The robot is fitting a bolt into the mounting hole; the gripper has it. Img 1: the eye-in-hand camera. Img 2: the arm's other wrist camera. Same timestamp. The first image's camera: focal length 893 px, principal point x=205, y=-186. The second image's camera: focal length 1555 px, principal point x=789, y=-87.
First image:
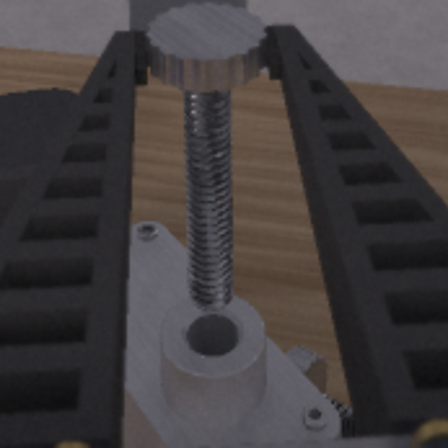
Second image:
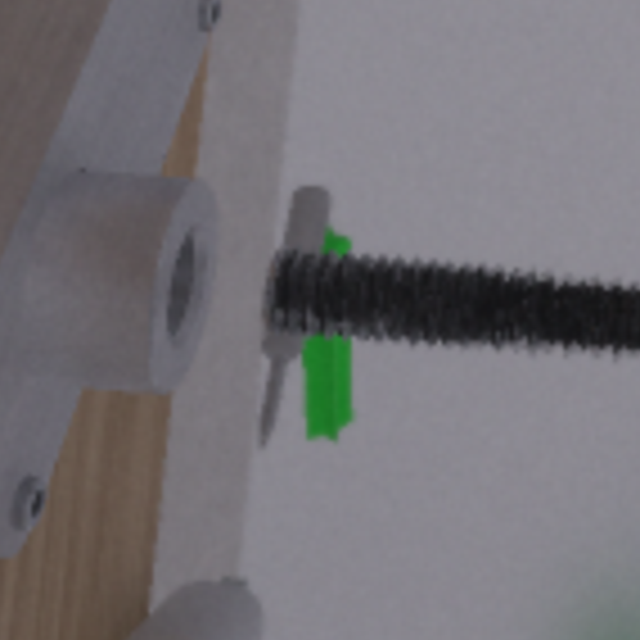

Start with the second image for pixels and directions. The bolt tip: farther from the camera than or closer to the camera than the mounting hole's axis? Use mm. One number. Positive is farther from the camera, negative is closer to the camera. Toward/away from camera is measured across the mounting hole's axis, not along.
0
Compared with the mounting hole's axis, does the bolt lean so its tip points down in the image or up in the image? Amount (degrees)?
0 degrees
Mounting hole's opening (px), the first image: x=212, y=331
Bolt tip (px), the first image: x=211, y=294
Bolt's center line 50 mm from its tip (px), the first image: x=207, y=88
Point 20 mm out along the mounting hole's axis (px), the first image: x=211, y=253
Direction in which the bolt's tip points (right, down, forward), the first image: [0.02, 0.97, 0.25]
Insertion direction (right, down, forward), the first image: [0.02, 0.97, 0.25]
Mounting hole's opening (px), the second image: x=188, y=285
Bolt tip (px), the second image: x=273, y=289
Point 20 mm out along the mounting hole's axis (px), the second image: x=370, y=300
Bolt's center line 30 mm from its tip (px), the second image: x=543, y=312
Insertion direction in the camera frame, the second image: [-0.99, -0.10, -0.08]
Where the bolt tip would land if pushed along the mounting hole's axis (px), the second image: x=188, y=282
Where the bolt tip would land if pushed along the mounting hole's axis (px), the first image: x=211, y=330
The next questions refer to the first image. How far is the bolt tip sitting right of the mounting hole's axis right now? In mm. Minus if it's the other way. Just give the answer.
0
